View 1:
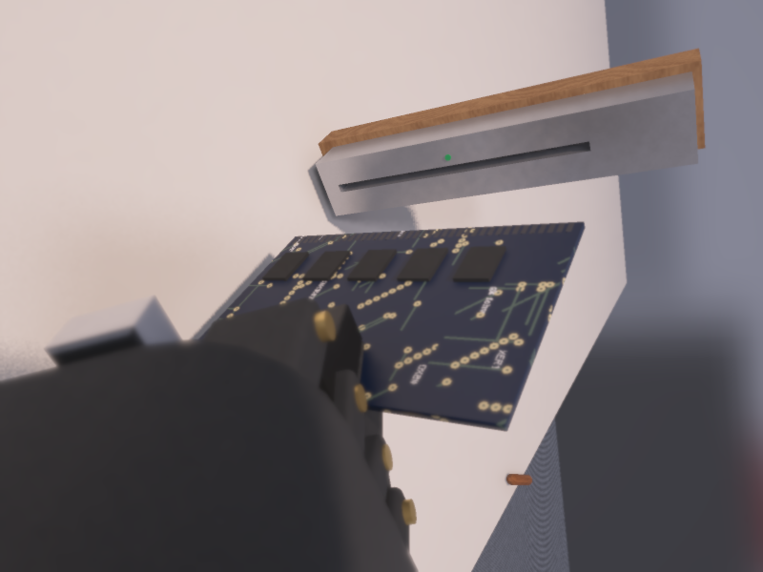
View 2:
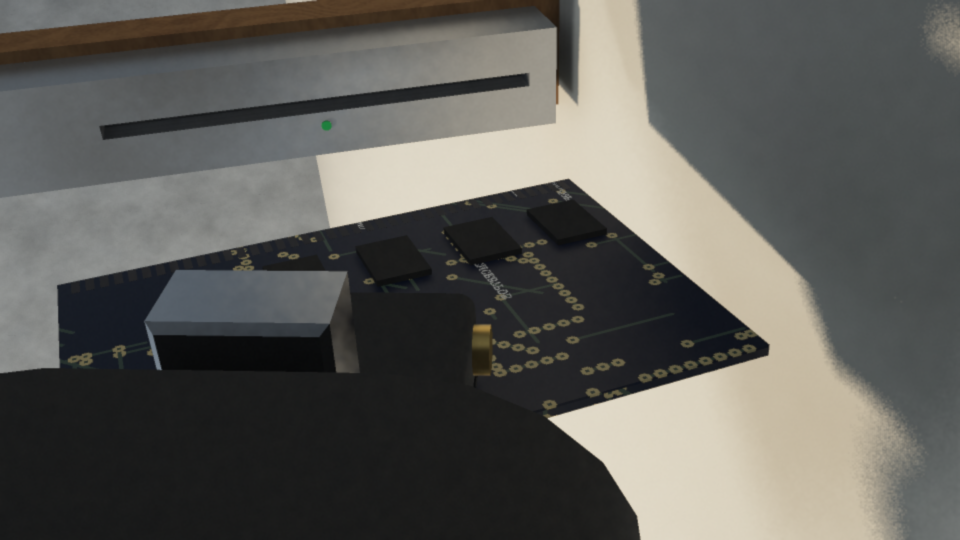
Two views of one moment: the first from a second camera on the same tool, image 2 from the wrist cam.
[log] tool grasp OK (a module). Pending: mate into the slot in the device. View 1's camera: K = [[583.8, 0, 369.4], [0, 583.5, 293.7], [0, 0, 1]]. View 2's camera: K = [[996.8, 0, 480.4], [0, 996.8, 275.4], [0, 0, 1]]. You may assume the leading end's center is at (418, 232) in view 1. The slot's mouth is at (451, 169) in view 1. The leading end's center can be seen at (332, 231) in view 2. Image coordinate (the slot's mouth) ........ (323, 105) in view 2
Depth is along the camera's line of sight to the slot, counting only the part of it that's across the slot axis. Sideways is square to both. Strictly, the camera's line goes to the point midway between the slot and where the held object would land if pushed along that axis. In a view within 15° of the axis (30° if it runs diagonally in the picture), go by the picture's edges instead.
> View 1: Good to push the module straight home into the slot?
No. Tilt the module's rear end 3° right and 7° toward the camera, pivoting on its leading end. Shift the module 1.1 mm left and 5.0 mm away from the camera. Then slide it straight in.
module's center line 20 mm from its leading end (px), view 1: (384, 279)
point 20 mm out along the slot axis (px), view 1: (434, 198)
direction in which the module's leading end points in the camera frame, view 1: [0.45, -0.63, 0.64]
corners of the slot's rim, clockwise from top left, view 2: (103, 125), (525, 73), (526, 86), (106, 139)
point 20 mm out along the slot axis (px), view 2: (336, 146)
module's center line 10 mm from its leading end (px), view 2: (348, 258)
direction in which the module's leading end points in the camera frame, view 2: [-0.36, -0.44, 0.82]
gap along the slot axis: 45.7 mm
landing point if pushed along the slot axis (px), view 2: (304, 121)
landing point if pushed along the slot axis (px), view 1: (461, 159)

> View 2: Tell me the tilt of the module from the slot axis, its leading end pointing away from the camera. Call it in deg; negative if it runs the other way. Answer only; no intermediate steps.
2

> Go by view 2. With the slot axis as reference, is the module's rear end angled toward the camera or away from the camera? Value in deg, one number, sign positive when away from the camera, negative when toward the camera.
-2
